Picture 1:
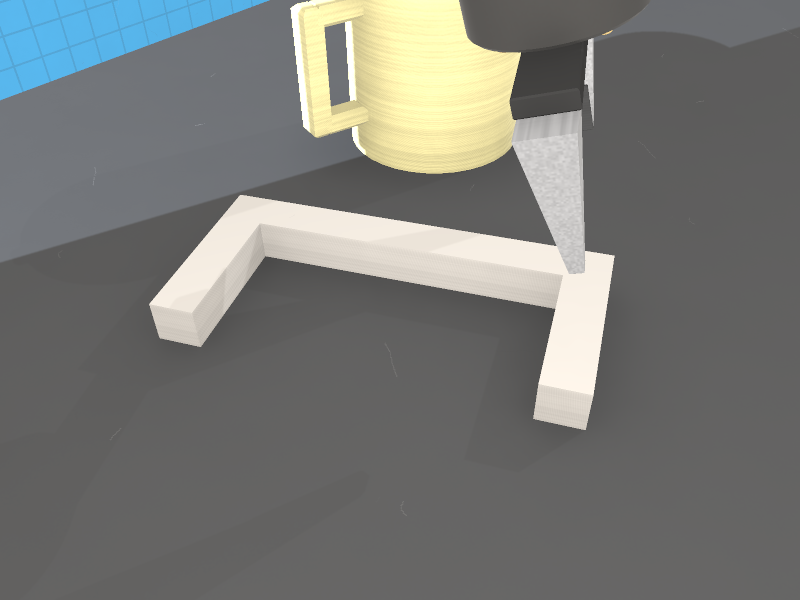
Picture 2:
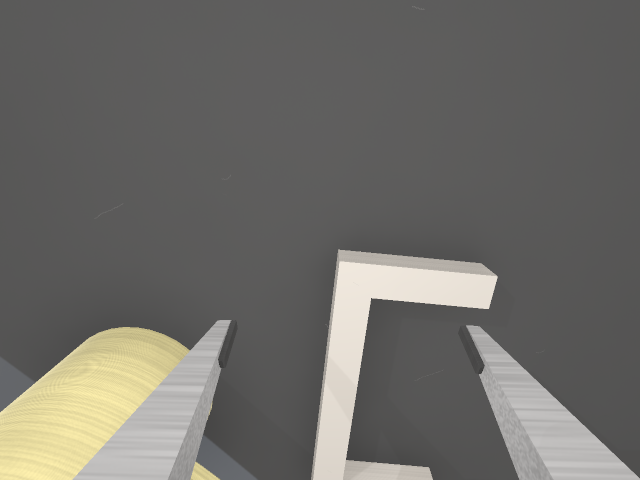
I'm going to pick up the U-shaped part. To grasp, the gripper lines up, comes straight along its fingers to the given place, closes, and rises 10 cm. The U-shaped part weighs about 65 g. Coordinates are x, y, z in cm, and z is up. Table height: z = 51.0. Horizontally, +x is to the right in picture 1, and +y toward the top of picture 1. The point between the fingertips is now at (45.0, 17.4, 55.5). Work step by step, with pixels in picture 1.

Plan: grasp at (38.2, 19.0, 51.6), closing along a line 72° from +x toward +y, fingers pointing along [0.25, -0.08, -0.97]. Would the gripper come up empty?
Open fingertips: (354, 320) and (420, 196)
Their height above the table: 0.6 cm
Way in: clear.
The fingers overlap it by 1.2 cm from their tips.
Width at the pads: 1.6 cm
Once gripped, the pads press on it head-on.
Weight: about 65 g
Center of mass: (399, 275)
The pads can hold that.
Answer: No.
